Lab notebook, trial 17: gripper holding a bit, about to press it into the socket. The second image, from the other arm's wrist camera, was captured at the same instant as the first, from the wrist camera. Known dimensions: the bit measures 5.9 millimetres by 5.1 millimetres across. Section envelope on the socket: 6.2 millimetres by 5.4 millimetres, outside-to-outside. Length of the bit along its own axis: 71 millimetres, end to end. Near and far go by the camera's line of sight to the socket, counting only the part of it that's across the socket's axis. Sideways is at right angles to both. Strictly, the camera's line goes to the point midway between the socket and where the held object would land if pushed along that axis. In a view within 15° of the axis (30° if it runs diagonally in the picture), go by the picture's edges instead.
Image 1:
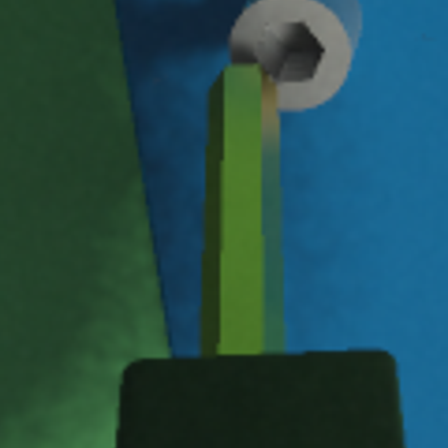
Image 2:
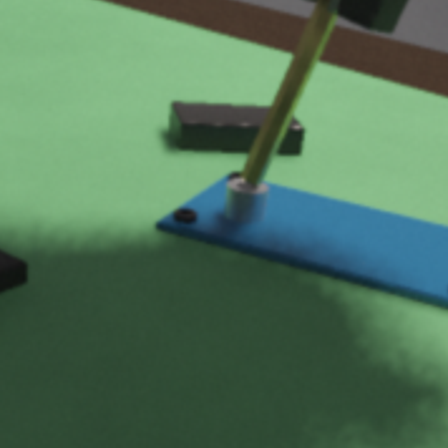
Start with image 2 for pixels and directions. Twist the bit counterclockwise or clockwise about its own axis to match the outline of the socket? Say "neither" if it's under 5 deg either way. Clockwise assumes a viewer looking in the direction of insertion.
Counterclockwise
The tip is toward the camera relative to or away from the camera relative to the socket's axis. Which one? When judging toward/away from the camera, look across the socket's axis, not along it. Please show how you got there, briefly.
Image 2: tip at (250, 181), socket at (247, 185)
Image 1: tip at (243, 87), socket at (289, 52)
Let g be the gap along the axis, d the offset away from image 2's camera, and s the offset to the right in image 2
s ≈ 0.4 mm
In image 2 it looks 1.2 mm out along the axis: 0.94 g + 0.33 d = 1.2
In image 1 it looks 4.2 mm out along the axis: 0.4 g - 0.69 d + 0.6 s = 4.2
Solving: g = 2.7 mm, d = -4.2 mm
Final answer: Toward
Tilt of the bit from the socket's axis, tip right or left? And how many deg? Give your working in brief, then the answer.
Tip at (250, 181)
30 mm back along its center line: (300, 68)
If it were straight, that would be at (266, 61)
The difference has a component of 35.1 px right
At about 4.25 px/mm, that's 35.1 / 4.25 = 8.3 mm
Its rear end leans asin(8.3 / 30) = 16° that way, so its tip points left
Final answer: 16 deg left
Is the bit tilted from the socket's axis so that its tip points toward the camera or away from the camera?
Toward
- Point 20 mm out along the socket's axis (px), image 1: (246, 153)
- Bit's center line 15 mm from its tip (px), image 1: (242, 203)
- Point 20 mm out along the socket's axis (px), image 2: (258, 108)
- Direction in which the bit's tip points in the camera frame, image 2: [-0.36, 0.85, 0.39]
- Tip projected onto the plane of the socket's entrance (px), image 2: (248, 191)
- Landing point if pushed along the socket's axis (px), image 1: (249, 75)
